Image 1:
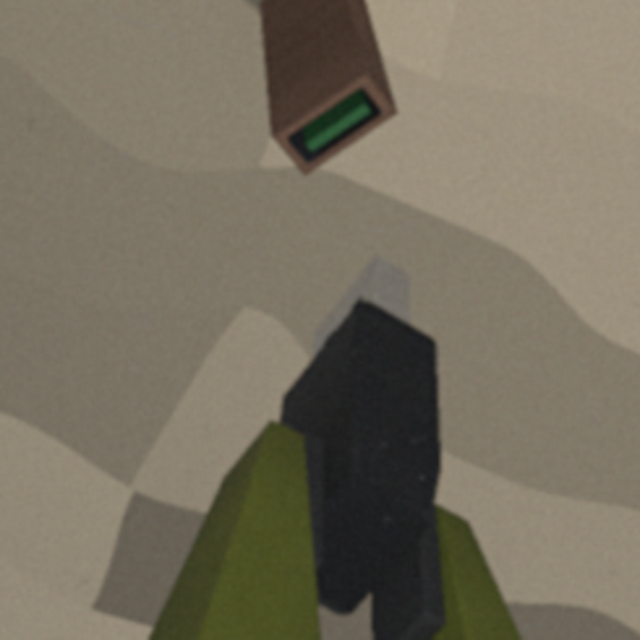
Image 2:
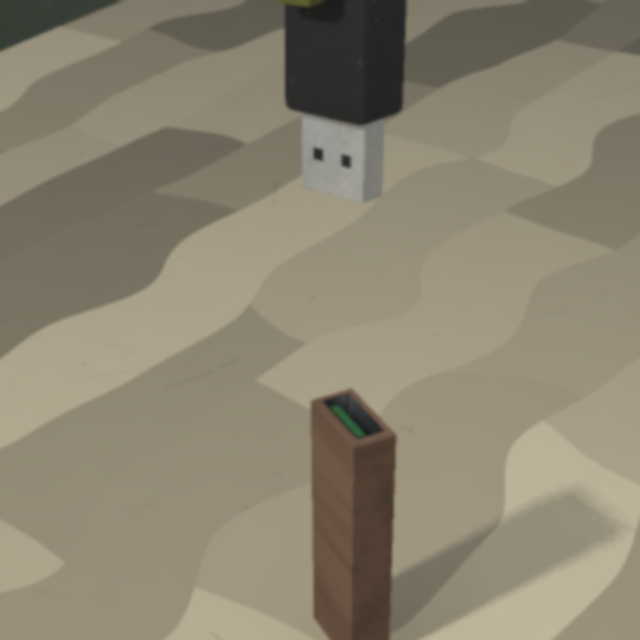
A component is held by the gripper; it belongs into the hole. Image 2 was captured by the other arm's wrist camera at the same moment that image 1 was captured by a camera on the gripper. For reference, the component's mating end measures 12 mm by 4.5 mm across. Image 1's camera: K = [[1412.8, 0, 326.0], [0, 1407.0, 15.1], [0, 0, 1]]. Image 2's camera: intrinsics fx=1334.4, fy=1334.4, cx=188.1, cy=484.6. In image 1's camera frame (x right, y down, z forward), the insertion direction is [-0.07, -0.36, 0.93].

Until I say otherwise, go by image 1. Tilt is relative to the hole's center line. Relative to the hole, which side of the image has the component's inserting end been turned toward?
Right
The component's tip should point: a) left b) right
a
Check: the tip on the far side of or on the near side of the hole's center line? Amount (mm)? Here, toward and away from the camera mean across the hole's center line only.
1.9 mm to the far side
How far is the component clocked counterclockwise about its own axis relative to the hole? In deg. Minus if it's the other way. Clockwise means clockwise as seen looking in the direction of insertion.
21
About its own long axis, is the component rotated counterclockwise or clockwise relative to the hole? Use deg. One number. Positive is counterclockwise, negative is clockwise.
21
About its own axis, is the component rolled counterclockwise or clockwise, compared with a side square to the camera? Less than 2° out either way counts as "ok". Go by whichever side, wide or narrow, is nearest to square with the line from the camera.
clockwise
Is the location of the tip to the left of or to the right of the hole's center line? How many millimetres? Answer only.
0.5 mm left
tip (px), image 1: (361, 303)
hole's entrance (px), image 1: (334, 125)
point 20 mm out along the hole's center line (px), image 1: (347, 197)
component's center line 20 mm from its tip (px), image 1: (356, 421)
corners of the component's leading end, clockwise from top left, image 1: (375, 253), (411, 274), (348, 352), (313, 331)
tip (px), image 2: (341, 192)
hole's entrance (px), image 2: (352, 415)
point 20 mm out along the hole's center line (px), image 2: (353, 310)
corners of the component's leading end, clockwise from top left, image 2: (301, 187), (321, 180), (383, 196), (363, 204)
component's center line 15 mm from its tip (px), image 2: (343, 89)
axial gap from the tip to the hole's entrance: 39.9 mm
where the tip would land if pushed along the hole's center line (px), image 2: (341, 413)
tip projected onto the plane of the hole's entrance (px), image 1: (332, 138)
